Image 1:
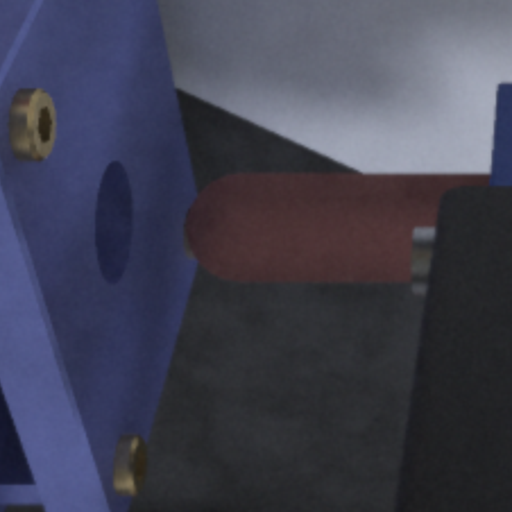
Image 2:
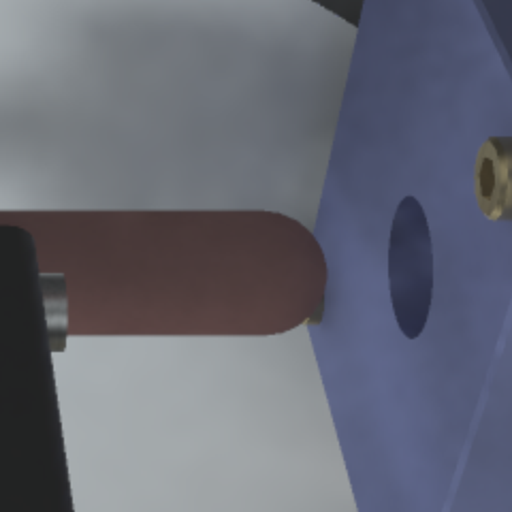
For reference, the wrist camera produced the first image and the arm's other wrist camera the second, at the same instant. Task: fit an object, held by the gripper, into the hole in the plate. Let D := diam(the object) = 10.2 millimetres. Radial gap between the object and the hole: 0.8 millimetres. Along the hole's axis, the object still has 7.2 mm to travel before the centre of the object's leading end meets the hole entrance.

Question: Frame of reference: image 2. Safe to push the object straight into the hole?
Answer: Yes. It's lined up and straight, so slide it straight in.
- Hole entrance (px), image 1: (114, 222)
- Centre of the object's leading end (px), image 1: (188, 227)
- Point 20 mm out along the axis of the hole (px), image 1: (326, 223)
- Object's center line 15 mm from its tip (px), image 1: (348, 227)
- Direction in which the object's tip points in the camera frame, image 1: [-1.00, 0.00, 0.00]
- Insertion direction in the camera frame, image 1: [-1.00, 0.00, 0.00]
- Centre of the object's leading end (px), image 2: (324, 273)
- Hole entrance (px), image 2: (409, 267)
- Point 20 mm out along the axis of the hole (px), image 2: (165, 266)
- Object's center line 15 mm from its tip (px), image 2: (140, 273)
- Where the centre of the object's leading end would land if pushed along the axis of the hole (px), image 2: (411, 273)
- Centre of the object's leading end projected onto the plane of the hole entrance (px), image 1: (112, 226)
